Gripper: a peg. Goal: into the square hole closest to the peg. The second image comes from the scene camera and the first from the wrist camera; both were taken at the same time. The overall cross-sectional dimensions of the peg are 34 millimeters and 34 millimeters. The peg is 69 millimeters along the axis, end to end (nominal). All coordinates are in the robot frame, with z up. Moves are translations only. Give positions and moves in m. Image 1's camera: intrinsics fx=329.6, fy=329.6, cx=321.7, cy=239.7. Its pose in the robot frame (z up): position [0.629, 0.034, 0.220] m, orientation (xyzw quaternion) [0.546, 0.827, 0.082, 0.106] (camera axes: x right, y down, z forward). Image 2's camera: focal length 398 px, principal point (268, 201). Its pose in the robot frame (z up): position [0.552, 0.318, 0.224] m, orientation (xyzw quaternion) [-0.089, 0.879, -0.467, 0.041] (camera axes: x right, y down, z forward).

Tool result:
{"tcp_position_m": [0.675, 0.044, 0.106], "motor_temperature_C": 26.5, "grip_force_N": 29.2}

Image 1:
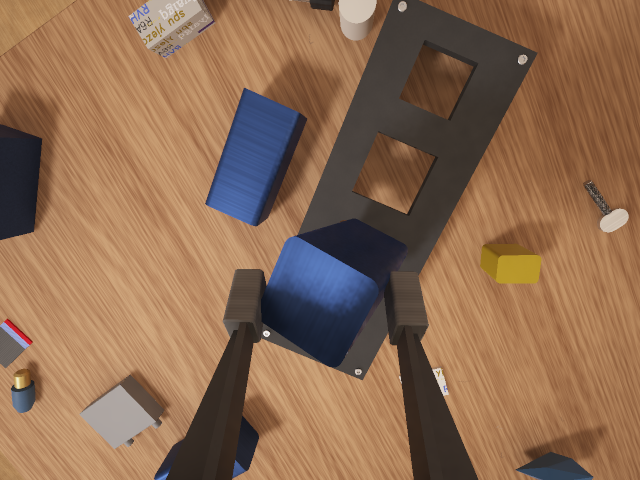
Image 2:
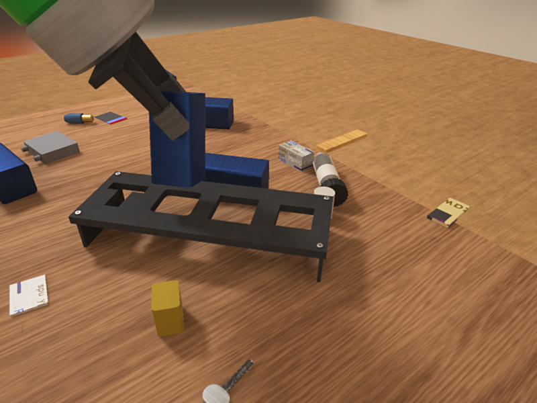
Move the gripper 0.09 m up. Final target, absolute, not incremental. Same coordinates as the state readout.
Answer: [0.675, 0.044, 0.196]

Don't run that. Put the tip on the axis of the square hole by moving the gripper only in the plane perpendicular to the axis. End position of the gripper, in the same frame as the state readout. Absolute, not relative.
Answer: [0.681, 0.042, 0.106]
